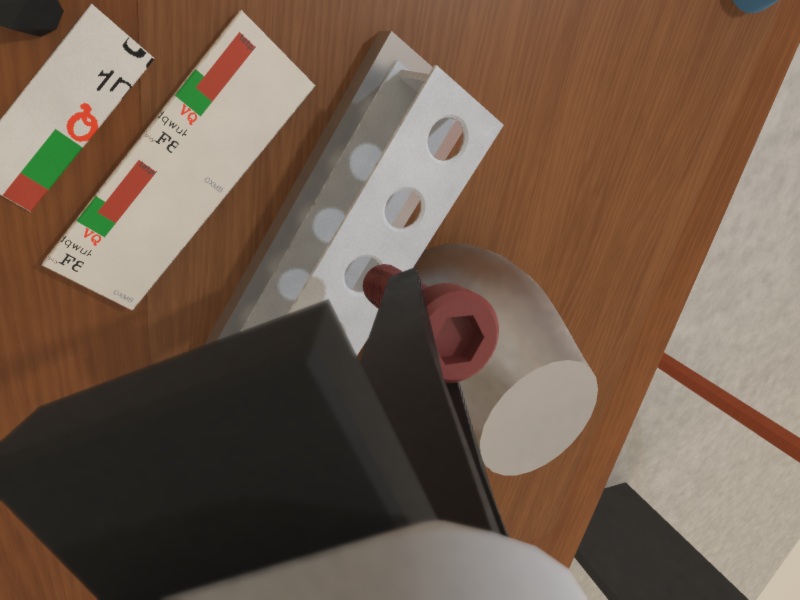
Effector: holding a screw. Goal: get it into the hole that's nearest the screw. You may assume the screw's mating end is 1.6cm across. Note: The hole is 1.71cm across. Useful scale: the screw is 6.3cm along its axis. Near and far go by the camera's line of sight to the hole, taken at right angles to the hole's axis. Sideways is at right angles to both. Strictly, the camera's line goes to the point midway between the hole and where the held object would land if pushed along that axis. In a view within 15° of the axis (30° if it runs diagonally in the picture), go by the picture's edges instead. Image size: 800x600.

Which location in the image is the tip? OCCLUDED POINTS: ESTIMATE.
(382, 284)
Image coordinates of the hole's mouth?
(363, 275)
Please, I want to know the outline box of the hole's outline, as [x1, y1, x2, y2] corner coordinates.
[345, 257, 382, 293]
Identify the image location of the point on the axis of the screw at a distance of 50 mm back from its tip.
(437, 324)
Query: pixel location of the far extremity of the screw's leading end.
(394, 297)
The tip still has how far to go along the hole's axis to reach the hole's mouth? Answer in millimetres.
31.2 mm
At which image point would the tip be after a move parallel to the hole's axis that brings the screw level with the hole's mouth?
(354, 253)
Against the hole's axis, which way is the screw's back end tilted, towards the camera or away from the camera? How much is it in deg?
towards, 12°
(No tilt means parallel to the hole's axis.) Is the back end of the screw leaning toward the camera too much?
Yes
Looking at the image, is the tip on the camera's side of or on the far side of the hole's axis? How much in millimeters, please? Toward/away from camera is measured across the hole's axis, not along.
camera's side, 11.0 mm
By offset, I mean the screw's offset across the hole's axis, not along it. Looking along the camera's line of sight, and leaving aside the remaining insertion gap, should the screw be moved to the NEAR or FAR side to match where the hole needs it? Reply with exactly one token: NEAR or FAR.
FAR
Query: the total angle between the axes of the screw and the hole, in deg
13°
